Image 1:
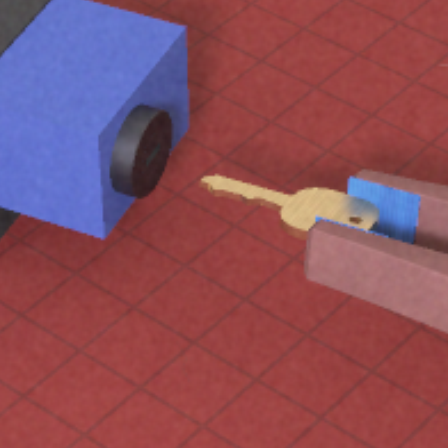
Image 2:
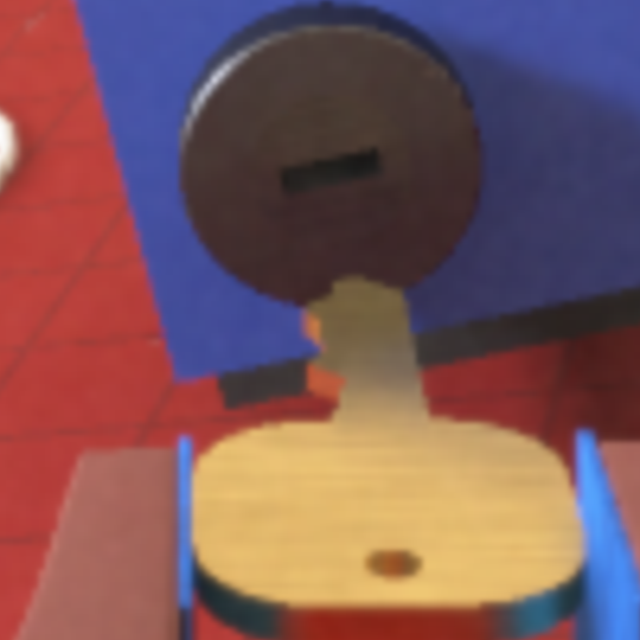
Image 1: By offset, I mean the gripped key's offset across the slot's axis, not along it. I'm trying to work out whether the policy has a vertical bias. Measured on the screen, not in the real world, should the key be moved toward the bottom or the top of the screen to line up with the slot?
Top
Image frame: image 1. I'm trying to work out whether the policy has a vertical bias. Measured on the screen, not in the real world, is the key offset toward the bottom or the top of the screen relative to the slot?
Bottom
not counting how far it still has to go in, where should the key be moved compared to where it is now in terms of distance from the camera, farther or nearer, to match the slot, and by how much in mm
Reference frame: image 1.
nearer, 3 mm
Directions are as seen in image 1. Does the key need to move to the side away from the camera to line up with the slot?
No
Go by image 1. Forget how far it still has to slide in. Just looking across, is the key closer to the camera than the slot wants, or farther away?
farther away
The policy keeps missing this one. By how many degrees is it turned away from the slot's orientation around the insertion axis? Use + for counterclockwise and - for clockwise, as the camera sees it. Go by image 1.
-13°
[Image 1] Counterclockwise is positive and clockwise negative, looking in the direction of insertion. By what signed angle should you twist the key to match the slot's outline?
+13°
